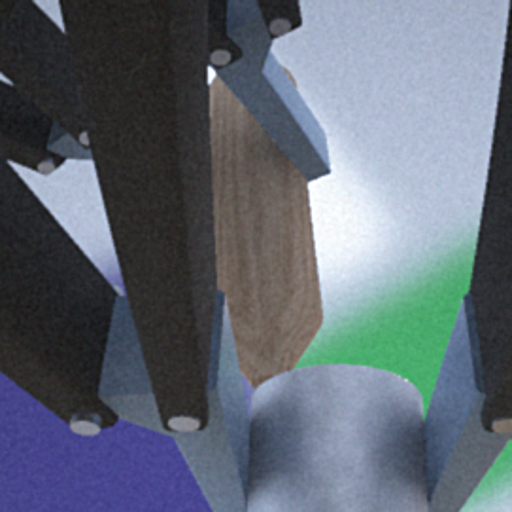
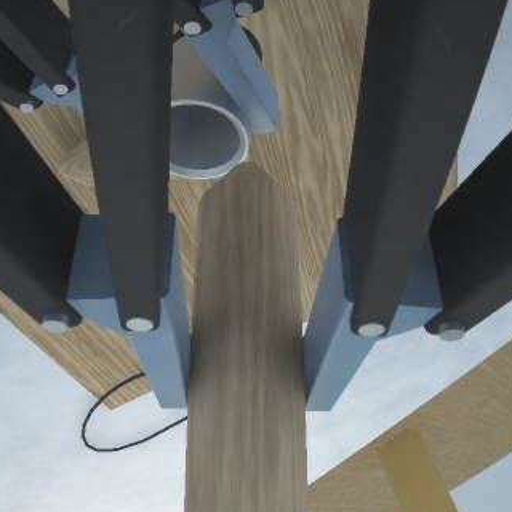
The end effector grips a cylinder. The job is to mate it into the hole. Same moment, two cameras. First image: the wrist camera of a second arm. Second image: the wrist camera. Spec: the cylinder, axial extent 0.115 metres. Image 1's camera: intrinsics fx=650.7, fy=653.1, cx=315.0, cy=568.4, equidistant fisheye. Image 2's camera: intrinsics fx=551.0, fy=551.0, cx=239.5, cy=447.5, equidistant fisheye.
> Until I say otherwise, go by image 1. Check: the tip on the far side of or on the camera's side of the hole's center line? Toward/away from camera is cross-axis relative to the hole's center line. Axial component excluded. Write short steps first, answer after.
Image 1: tip at [267, 383], hole at [336, 403]
Image 2: tip at [246, 169], hole at [193, 142]
Let g be the gap along the axis, d the offset away from image 1's camera, and s the offset to the right in image 1
s ≈ -15.4 mm
In image 1 it looks 5.0 mm out along the axis: 0.91 g - 0.41 d - 0.02 s = 5.0
In image 2 it looks 5.0 mm out along the axis: 0.68 g + 0.55 d + 0.48 s = 5.0
Solving: g = 9.8 mm, d = 10.4 mm
Answer: far side
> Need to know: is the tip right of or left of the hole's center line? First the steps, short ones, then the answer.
Tip at [267, 383], hole at [336, 403]
Gap along the axis ≈ 9.7 mm
Pushed straight in, it lands at [266, 421]
Its miss has a component of 69.8 px left
Scale that way ≈ 4.52 px/mm
Offset = 69.8 / 4.52 = 15.4 mm
Answer: left
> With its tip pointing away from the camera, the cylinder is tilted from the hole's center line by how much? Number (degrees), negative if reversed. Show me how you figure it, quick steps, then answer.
Tip at [267, 383]
50 mm back along its center line: [259, 226]
If it were straight, that would be at [273, 220]
The difference has a component of 5.6 px away from the camera
At about 2.31 px/mm, that's 5.6 / 2.31 = 2.4 mm
Its back end leans asin(2.4 / 50) = 3° that way, so its tip points towards the camera
Answer: -3
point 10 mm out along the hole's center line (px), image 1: [336, 362]
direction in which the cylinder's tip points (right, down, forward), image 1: [0.08, 0.97, -0.22]
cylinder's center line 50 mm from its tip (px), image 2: [246, 300]
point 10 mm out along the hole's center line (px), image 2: [188, 162]
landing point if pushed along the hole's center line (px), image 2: [249, 149]
